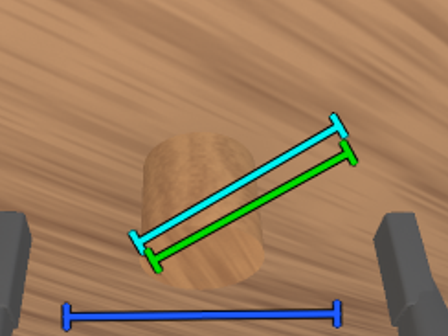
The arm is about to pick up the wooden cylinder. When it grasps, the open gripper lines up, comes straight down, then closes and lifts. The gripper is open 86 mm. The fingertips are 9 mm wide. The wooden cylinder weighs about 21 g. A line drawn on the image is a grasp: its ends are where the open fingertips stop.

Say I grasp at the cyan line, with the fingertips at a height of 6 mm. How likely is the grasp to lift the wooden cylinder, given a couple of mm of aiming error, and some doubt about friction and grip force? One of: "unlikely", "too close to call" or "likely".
likely
